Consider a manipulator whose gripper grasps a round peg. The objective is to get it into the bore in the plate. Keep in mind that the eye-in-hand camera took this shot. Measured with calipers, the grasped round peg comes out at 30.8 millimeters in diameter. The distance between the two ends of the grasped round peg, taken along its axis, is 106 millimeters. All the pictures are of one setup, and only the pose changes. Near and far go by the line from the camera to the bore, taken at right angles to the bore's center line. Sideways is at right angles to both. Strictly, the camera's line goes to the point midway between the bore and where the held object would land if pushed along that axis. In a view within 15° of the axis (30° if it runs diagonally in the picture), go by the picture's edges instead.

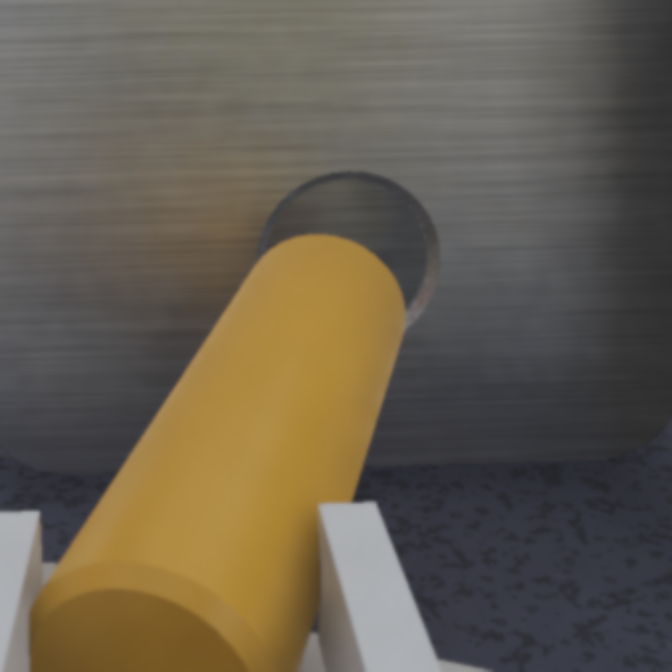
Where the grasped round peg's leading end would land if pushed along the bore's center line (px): (315, 285)

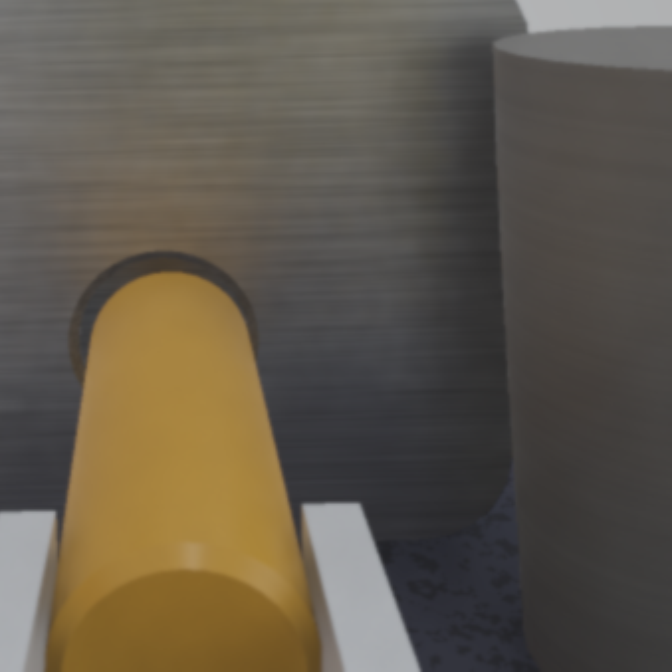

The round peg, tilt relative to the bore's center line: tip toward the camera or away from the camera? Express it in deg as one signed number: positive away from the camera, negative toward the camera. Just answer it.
0
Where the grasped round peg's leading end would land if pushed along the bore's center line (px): (169, 343)

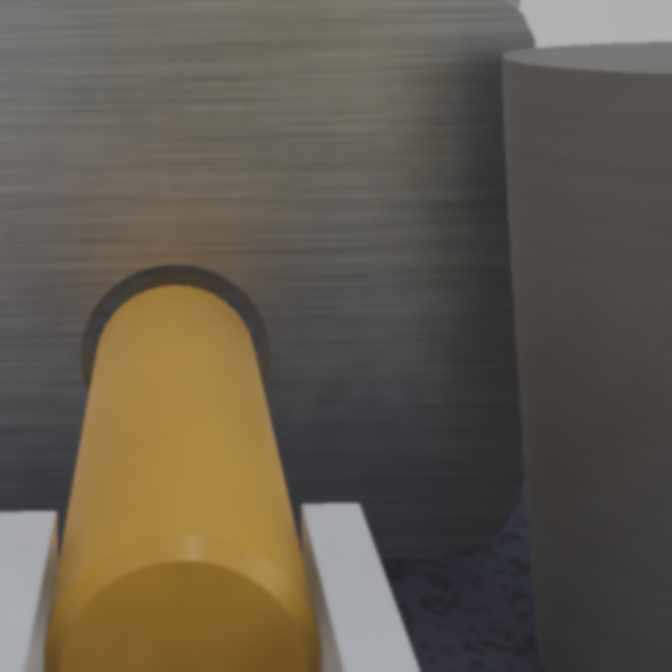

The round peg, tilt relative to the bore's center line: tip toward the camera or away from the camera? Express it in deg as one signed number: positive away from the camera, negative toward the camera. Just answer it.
0
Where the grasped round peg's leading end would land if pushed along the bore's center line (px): (175, 356)

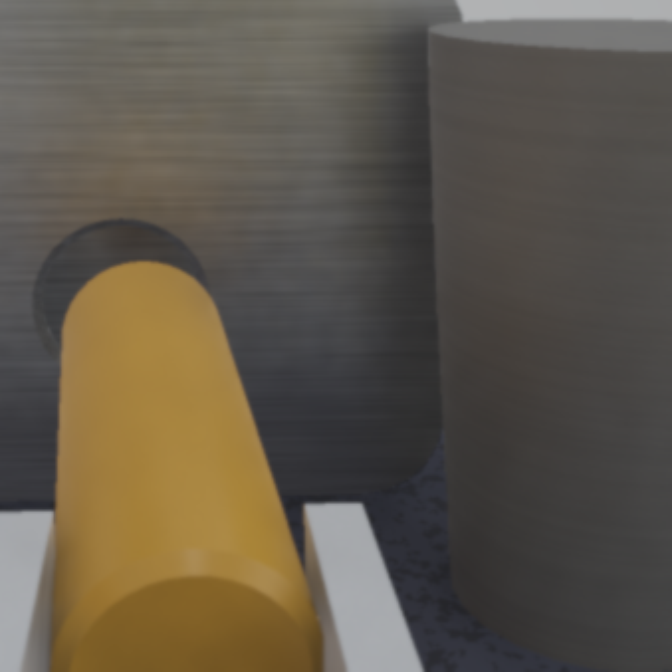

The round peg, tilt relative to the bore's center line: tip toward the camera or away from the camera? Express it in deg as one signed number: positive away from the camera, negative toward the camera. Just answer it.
-2
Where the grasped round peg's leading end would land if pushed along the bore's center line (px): (140, 304)

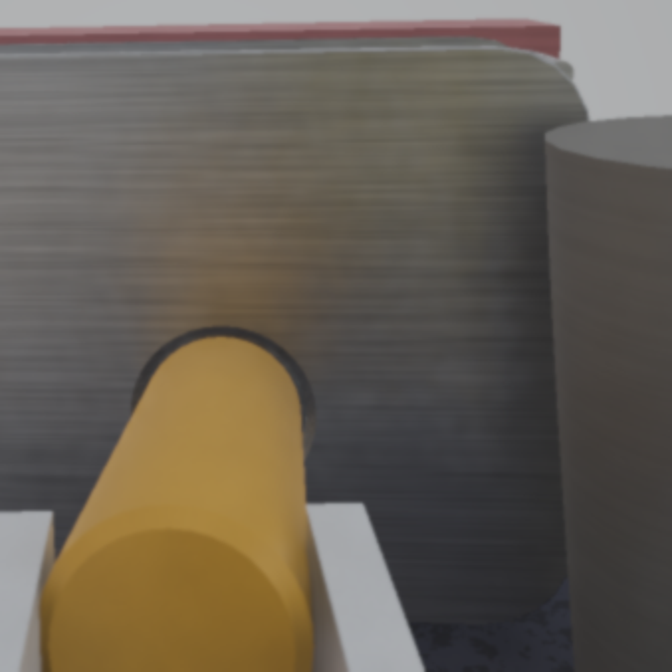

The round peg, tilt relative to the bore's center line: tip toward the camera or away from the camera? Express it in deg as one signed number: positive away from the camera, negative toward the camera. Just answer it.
7
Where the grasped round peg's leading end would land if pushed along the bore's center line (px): (223, 404)
